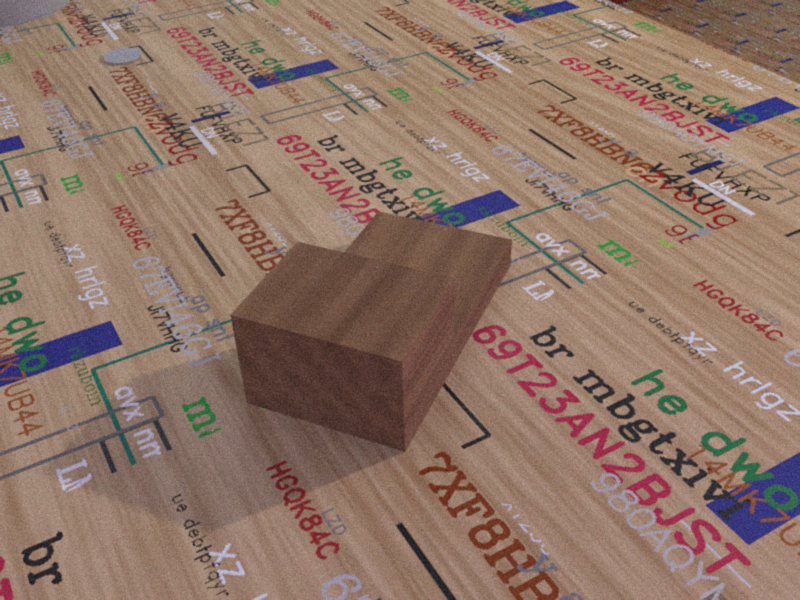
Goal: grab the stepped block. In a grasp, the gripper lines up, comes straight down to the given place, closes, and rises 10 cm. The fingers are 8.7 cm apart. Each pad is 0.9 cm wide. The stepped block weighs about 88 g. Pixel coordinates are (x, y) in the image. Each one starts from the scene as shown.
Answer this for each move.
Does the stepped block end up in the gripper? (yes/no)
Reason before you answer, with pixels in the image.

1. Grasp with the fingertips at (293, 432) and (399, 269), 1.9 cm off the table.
Way in: clear.
The fingers overlap it by 2.0 cm from their tips.
Width at the pads: 4.3 cm
Once gripped, the pads press on it head-on.
Weight: about 88 g
Center of mass: (372, 320), 1.7 cm horizontally from the middle of where it's gripped
The pads can hold that.
Answer: yes

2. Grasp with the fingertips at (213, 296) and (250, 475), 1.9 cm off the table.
Way in: clear.
The fingers overlap it by 1.9 cm from their tips.
They only catch its edge, so the first finger pushes it aside.
Answer: no

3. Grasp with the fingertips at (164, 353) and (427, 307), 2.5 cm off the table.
Way in: a finger hits the stepped block at (426, 271).
Answer: no

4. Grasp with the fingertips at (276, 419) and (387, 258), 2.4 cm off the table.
Way in: clear.
The fingers overlap it by 1.5 cm from their tips.
Width at the pads: 4.3 cm
Once gripped, the pads press on it head-on.
Weight: about 88 g
Center of mass: (372, 320), 1.7 cm horizontally from the middle of where it's gripped
The pads can hold that.
Answer: yes

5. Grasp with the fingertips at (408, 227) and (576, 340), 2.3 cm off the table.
Way in: clear.
Between the pads: nothing. They close 1.0 cm short of it.
Answer: no
